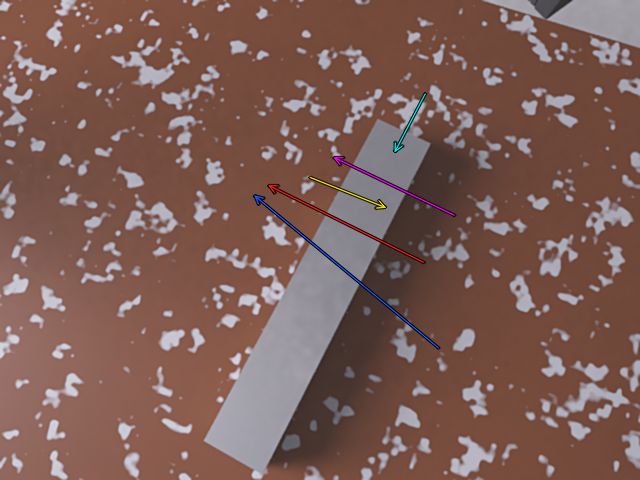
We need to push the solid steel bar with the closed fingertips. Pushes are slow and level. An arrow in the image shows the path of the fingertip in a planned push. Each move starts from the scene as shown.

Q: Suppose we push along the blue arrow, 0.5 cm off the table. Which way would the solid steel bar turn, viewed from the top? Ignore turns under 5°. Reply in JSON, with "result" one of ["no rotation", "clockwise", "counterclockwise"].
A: {"result": "counterclockwise"}

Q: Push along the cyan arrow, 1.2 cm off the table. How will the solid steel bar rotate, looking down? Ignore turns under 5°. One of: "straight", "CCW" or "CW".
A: straight

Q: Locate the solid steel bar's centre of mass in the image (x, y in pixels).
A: [324, 285]
